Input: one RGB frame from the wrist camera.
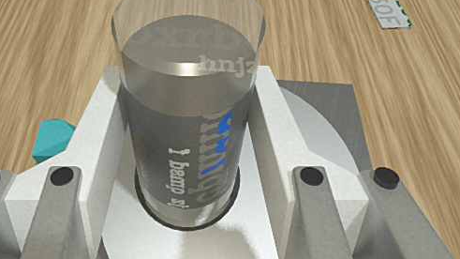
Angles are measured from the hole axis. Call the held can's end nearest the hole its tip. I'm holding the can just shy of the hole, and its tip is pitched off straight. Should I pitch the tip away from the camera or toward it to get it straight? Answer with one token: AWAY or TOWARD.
AWAY

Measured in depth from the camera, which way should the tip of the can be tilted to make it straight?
Away from the camera

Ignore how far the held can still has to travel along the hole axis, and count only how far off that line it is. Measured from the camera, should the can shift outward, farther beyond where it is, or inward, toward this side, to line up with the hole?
Outward

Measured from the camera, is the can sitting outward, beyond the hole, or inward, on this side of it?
Inward

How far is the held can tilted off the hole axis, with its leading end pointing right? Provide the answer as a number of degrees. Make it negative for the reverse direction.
-1
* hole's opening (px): (187, 173)
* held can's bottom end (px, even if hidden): (187, 173)
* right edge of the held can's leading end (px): (229, 173)
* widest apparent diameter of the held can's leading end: 85 px
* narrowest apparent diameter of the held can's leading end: 80 px
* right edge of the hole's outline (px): (235, 173)
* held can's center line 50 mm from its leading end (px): (187, 101)
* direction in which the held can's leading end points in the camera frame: [-0.01, 0.71, 0.70]
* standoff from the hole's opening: 5.0 mm
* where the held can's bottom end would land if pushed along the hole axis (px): (187, 178)
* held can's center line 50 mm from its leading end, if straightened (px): (186, 115)
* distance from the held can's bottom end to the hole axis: 1.8 mm
